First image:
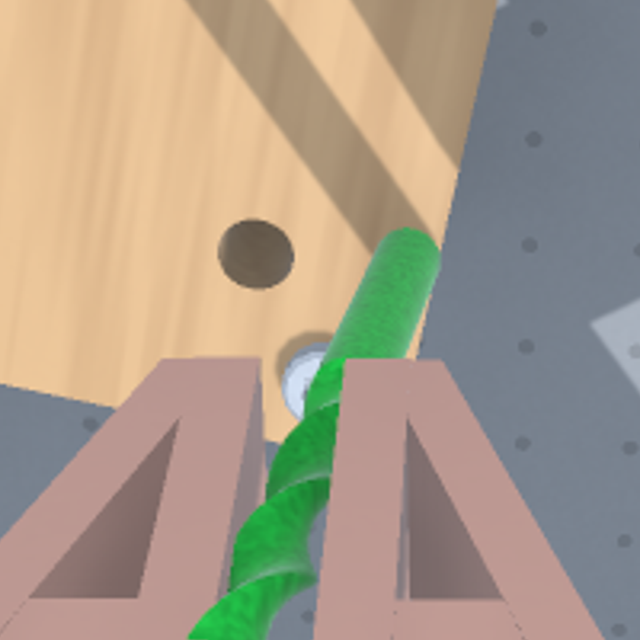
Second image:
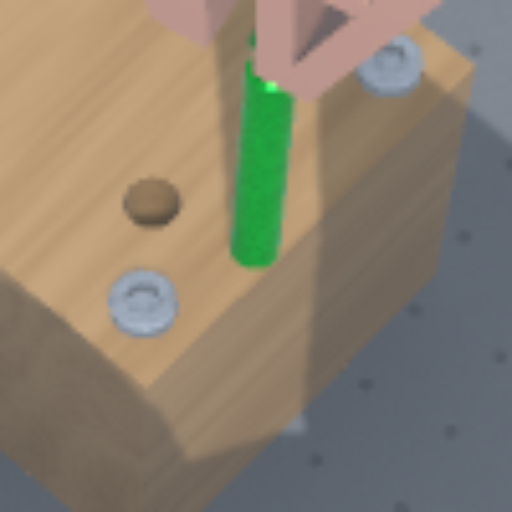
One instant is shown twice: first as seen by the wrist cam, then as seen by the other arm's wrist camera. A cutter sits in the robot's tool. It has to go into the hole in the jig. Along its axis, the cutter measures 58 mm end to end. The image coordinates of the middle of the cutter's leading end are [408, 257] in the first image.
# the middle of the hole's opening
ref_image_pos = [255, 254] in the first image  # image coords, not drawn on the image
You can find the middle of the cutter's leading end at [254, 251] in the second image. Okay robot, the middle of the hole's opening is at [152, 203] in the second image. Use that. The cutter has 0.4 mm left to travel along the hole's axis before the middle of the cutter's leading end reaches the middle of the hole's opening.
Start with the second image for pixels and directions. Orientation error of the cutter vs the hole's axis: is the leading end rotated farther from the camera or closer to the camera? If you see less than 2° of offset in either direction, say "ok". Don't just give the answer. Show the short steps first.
If it were straight, the cutter would be seen about 28° from end-on
It's seen about 34° from end-on
Its rear end leans 34 - 28 = 6° farther from the camera, so its leading end points closer to the camera
Answer: closer
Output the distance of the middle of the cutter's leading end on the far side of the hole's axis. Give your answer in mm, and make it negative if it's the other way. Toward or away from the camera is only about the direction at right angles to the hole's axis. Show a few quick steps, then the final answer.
The second image: leading end at [254, 251], hole at [152, 203]
The first image: leading end at [408, 257], hole at [255, 254]
Let g be the gap along the axis, d the offset away from the second image's camera, and s the offset to the right in the second image
s ≈ 9.2 mm
In the second image it looks -4.0 mm out along the axis: 0.48 g + 0.88 d - 0.03 s = -4.0
In the first image it looks -3.2 mm out along the axis: 0.42 g - 0.62 d - 0.67 s = -3.2
Solving: g = 0.4 mm, d = -4.5 mm
Answer: -4.5
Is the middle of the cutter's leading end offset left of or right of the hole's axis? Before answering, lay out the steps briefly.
Leading end at [254, 251], hole at [152, 203]
Gap along the axis ≈ 0.4 mm
Pushed straight in, it lands at [254, 253]
Its miss has a component of 104.9 px right
Scale that way ≈ 11.4 px/mm
Offset = 104.9 / 11.4 = 9.2 mm
Answer: right
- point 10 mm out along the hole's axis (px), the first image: [233, 318]
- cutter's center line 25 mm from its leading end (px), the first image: [351, 388]
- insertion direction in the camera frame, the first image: [0.00, -0.44, 0.90]
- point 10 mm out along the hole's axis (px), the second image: [153, 147]
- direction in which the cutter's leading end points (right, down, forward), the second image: [0.01, 0.48, 0.88]
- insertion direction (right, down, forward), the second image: [0.03, 0.37, 0.93]
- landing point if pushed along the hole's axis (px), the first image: [409, 255]
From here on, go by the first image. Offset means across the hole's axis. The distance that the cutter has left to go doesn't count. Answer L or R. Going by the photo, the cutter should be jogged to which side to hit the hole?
L
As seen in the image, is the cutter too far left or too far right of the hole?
Too far right
